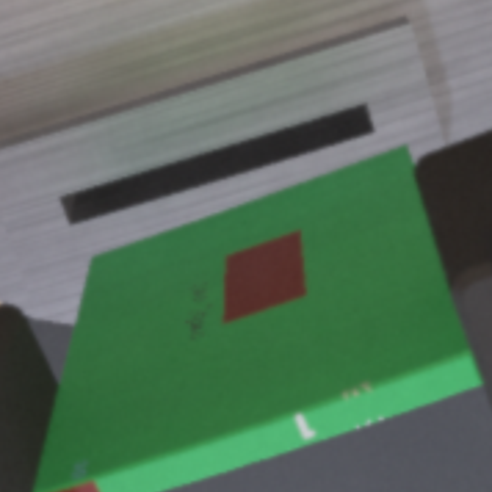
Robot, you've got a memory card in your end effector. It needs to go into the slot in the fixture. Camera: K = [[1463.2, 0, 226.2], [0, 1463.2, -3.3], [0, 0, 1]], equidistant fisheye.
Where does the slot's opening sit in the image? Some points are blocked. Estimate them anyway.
(216, 165)
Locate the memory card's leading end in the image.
(252, 213)
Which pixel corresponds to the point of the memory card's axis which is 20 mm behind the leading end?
(253, 340)
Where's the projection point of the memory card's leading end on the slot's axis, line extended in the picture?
(219, 199)
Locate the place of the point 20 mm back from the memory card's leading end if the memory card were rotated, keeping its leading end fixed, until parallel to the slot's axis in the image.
(271, 335)
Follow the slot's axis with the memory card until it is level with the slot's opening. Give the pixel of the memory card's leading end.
(247, 178)
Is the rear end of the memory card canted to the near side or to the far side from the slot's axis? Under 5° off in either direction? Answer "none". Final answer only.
none
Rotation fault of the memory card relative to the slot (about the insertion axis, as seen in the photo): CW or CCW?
CCW
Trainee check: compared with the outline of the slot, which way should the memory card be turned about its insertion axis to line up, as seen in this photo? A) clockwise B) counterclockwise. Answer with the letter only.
A
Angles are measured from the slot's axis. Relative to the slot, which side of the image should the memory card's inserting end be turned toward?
Left
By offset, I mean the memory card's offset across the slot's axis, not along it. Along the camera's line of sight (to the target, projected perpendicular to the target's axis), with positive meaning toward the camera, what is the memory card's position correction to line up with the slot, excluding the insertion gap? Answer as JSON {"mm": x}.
{"mm": 1}
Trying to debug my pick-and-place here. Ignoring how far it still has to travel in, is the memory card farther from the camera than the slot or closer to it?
Farther
